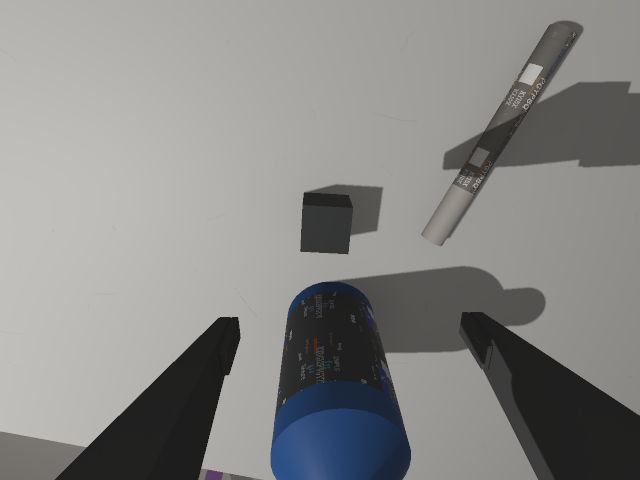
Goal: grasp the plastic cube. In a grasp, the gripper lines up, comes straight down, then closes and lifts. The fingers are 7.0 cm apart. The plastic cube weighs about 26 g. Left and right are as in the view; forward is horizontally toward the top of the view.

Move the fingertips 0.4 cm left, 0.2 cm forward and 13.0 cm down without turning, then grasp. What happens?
It's held firmly, and lifts cleanly.
